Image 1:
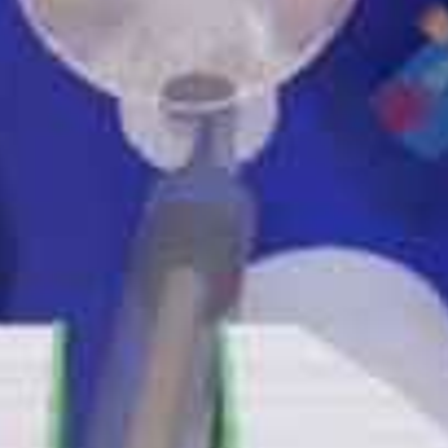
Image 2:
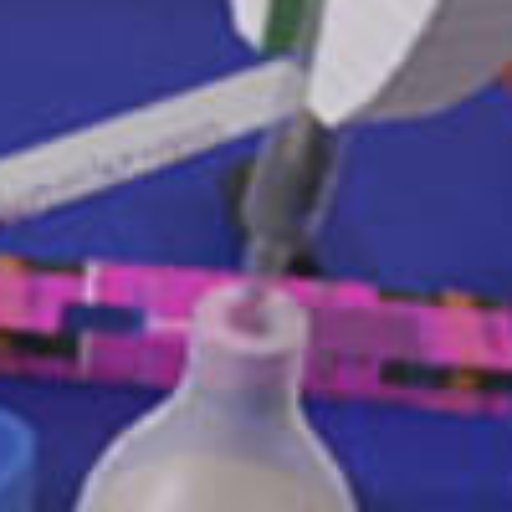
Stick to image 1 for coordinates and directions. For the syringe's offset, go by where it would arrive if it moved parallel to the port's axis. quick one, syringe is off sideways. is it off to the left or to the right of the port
to the right

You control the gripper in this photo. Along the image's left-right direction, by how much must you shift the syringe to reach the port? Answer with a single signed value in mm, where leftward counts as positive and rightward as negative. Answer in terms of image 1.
+1.6 mm

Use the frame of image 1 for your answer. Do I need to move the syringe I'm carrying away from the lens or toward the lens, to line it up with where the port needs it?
I need to move it toward the lens.

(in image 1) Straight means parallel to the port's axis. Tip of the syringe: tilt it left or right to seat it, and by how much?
Left by 9°

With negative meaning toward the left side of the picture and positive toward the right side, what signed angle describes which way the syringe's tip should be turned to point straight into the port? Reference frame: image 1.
-9°

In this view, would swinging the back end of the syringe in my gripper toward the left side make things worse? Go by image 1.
Yes

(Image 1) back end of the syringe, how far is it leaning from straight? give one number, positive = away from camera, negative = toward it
+2°

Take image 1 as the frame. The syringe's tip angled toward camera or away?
toward
